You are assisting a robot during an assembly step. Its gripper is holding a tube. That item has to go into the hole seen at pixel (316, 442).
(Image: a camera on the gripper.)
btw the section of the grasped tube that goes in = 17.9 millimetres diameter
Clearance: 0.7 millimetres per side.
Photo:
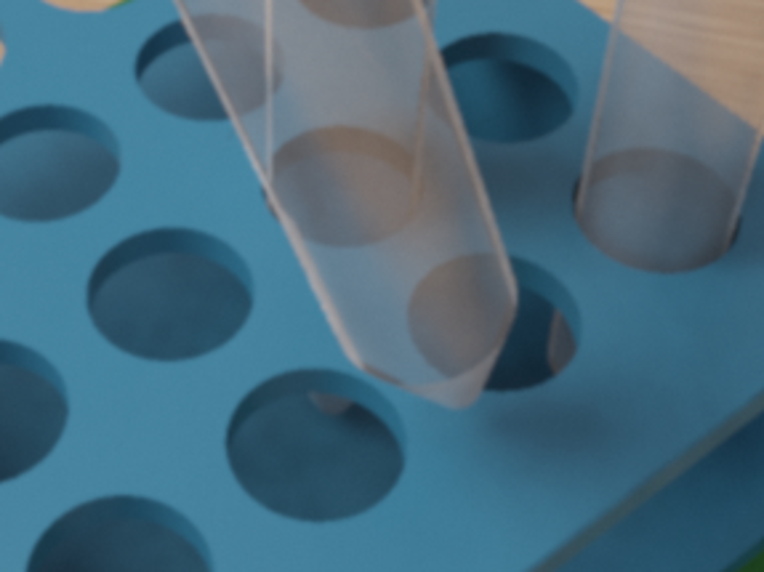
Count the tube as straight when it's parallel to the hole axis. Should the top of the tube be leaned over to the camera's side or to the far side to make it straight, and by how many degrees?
To the far side, 4.6 degrees.

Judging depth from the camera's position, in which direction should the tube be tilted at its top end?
Away from the camera's position

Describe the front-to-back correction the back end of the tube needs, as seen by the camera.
Leaning away from the camera

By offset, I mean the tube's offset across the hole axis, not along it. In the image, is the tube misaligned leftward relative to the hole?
No

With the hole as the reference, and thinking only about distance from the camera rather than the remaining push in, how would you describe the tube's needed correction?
Closer to the camera

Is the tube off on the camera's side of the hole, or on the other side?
the other side

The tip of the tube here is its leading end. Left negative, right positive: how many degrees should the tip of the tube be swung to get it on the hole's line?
-16.0°
